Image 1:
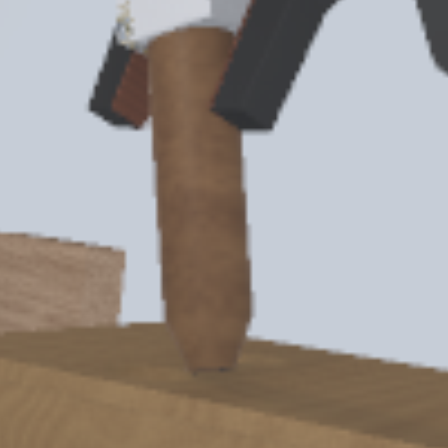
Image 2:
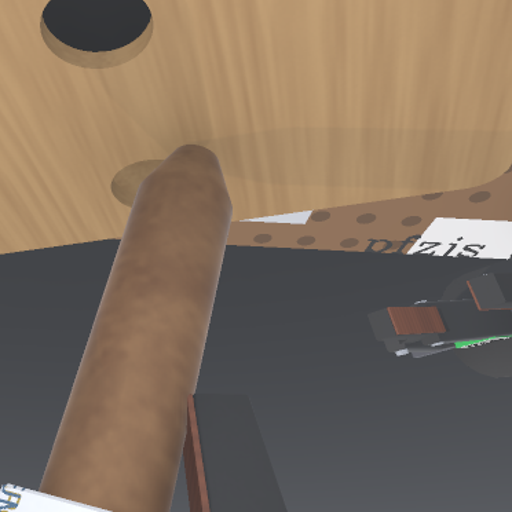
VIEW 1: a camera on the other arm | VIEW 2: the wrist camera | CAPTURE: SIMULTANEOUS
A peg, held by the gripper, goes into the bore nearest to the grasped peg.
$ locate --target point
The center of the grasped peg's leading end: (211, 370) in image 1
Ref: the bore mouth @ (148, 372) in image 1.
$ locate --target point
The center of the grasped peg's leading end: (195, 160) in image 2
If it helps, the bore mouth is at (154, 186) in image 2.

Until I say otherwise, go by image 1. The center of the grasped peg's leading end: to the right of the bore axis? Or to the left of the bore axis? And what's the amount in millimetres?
Right, 12 mm

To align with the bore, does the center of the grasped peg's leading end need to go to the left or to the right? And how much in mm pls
Left, 12 mm

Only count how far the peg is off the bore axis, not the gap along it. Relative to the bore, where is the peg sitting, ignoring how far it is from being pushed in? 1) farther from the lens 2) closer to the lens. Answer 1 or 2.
1

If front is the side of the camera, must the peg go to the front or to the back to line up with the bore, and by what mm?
To the front, 2 mm.

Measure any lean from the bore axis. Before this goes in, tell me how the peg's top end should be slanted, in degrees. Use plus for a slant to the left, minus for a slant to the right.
-11°

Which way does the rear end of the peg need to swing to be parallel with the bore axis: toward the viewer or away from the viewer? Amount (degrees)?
Toward, 13°

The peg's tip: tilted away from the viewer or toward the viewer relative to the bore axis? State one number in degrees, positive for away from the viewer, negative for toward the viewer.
-13
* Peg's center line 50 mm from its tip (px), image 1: (195, 117)
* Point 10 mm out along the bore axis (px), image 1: (154, 321)
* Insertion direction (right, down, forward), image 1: [-0.09, 0.97, 0.22]
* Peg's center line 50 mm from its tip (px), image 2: (126, 417)
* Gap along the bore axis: 1 mm
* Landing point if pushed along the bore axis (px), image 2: (195, 154)
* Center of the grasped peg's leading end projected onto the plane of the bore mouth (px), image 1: (210, 377)

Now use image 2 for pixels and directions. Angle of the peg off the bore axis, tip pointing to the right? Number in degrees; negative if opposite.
16
